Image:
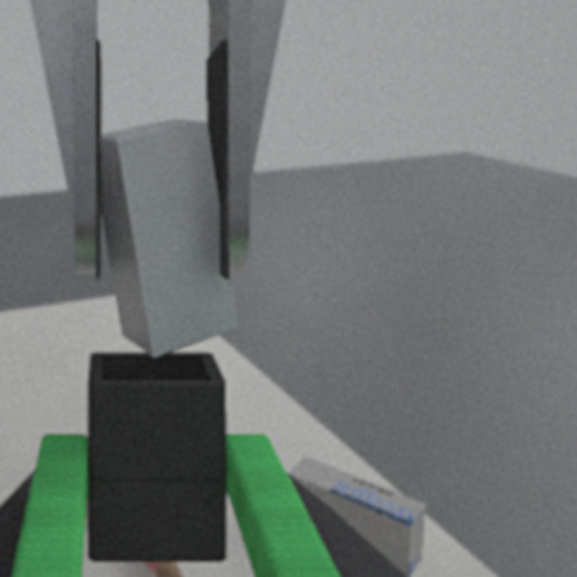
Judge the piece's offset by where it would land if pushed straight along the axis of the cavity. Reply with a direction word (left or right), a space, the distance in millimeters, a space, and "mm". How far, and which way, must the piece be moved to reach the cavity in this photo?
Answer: left 4 mm
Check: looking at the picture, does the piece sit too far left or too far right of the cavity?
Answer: Too far right
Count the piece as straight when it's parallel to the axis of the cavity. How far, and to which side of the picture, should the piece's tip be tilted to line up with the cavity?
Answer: 8.9° to the left
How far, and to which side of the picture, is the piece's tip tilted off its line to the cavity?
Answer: 8.9° to the right
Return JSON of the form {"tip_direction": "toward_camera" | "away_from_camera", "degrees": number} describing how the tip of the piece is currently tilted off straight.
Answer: {"tip_direction": "away_from_camera", "degrees": 6.5}
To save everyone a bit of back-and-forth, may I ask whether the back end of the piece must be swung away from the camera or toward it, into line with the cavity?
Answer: Away
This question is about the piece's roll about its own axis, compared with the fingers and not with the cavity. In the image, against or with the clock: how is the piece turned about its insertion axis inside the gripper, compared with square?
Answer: against the clock
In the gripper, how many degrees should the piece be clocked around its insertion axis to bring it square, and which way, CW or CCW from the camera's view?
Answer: 23.4° CW
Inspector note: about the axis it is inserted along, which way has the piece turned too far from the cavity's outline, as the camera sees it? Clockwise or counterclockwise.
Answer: counterclockwise
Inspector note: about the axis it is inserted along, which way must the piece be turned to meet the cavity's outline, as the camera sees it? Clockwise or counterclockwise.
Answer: clockwise
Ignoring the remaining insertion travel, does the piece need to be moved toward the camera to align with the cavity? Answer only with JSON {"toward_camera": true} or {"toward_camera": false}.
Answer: {"toward_camera": true}
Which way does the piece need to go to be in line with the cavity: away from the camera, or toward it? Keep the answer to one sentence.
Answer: It needs to go toward the camera.
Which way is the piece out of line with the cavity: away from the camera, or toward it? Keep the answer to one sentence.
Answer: It is out of line away from the camera.
